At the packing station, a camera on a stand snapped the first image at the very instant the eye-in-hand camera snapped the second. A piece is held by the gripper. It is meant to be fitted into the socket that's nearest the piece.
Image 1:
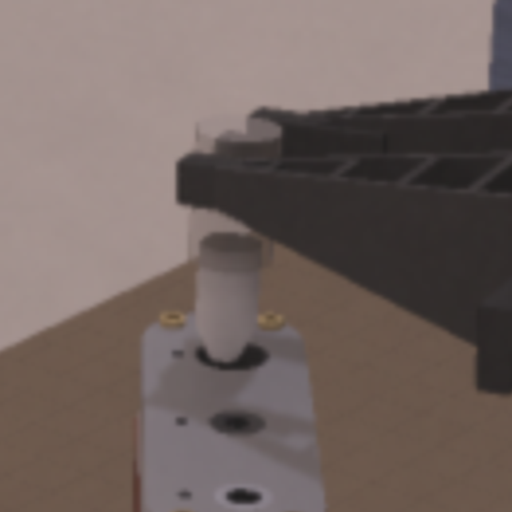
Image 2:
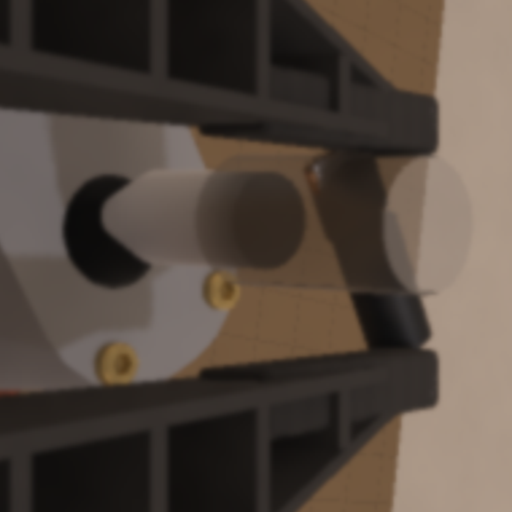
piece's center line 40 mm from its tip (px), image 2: x=425, y=225
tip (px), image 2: x=120, y=215
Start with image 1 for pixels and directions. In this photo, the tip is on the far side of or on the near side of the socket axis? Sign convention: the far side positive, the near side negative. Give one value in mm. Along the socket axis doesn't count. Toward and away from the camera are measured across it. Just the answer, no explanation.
-1.3
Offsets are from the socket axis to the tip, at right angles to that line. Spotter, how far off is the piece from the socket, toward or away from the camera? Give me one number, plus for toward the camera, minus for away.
+1.3 mm
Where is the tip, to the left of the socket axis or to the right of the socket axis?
left
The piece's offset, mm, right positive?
-1.3 mm
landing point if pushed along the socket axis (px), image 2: x=118, y=215
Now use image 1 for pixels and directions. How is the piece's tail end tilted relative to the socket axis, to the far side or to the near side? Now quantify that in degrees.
far side, 3 degrees
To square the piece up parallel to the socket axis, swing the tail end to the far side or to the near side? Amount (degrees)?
near side, 3 degrees
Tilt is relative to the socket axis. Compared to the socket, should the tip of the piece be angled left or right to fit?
Right.
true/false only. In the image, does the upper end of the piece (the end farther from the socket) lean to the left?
false
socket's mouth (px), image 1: x=231, y=355
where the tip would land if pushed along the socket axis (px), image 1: x=223, y=358
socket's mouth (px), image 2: x=113, y=231
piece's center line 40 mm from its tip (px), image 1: x=238, y=131
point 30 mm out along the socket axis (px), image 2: x=338, y=222
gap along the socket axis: 0.3 mm
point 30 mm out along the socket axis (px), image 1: x=237, y=191
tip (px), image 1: x=223, y=356
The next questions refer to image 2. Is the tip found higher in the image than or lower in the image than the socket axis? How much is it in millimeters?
higher, 1.7 mm
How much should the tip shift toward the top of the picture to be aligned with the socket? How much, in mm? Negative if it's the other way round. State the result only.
-1.7
